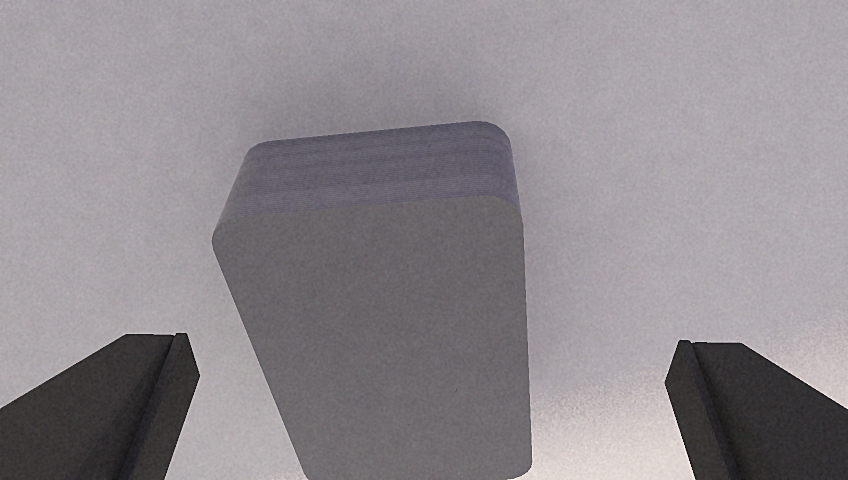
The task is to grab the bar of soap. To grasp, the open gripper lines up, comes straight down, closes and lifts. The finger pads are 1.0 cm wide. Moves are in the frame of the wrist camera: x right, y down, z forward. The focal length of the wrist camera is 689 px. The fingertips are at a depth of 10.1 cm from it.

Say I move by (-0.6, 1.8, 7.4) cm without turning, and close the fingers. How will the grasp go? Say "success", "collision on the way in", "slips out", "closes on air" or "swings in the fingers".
success
